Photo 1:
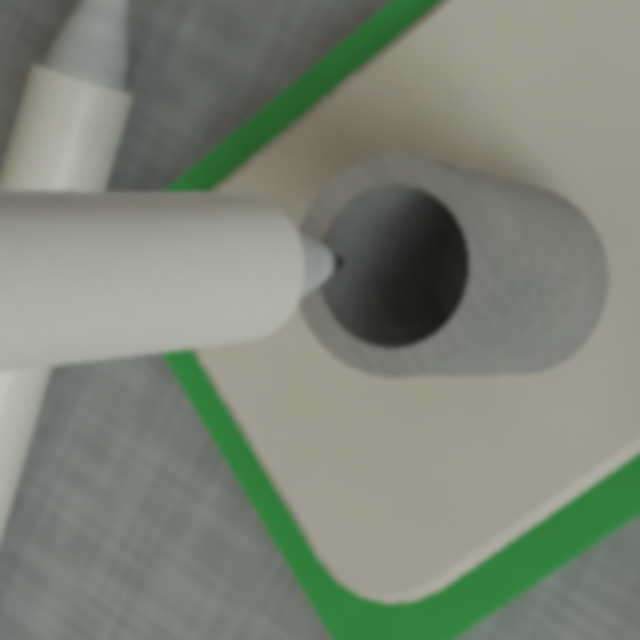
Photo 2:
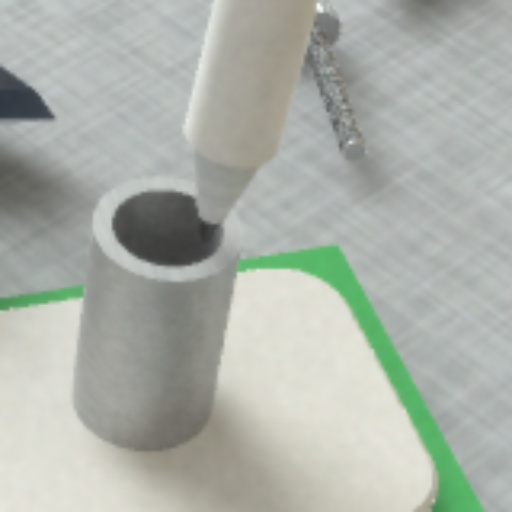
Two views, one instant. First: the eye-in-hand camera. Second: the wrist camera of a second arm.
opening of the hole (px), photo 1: [392, 266]
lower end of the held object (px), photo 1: [338, 261]
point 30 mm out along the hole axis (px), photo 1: [222, 246]
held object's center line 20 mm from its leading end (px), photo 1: [214, 268]
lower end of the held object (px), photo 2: [205, 239]
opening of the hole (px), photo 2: [167, 227]
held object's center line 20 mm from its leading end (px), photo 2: [238, 111]
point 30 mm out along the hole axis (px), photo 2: [197, 37]
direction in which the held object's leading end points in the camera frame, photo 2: [-0.16, 0.74, 0.65]
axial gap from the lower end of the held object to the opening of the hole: 0 mm
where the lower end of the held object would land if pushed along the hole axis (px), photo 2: [205, 240]
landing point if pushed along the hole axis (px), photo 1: [339, 261]
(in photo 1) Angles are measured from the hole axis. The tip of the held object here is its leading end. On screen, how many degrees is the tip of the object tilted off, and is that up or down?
5°, up
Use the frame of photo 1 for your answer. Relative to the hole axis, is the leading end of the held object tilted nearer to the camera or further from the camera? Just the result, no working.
nearer
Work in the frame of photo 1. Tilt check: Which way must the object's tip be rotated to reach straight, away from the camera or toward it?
The tip must be rotated 3° away from the camera.
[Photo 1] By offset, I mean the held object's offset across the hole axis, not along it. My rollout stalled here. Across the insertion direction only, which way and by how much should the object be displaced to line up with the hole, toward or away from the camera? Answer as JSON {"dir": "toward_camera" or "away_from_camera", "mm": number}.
{"dir": "toward_camera", "mm": 5}
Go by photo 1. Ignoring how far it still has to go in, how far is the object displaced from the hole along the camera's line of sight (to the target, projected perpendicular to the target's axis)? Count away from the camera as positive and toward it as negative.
+5 mm
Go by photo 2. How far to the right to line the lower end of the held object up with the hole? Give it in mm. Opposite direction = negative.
-5
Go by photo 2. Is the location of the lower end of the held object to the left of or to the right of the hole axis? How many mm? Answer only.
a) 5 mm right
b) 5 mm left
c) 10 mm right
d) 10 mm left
a
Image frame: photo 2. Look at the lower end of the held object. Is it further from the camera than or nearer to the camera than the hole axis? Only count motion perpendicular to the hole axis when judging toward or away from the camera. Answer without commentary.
nearer
